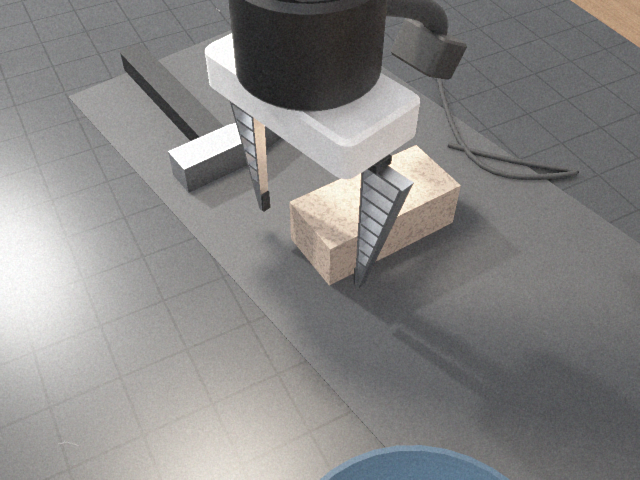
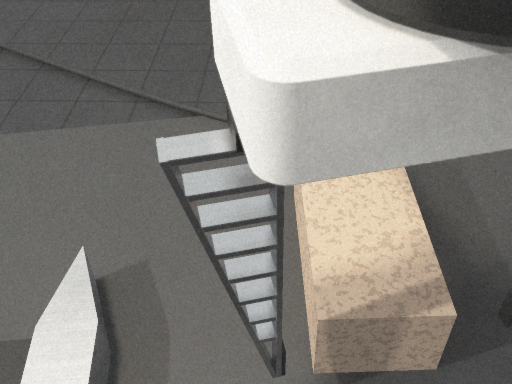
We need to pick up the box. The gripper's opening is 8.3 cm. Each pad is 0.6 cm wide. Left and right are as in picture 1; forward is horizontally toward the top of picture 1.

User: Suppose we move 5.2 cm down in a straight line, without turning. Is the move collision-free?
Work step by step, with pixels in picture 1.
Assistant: Path of the gripper's tip: (309, 244) to (310, 293)
Height above the table: 2.3 cm to -2.9 cm
After 2.4 cm, a finger hits the table at (358, 303).
Answer: No.
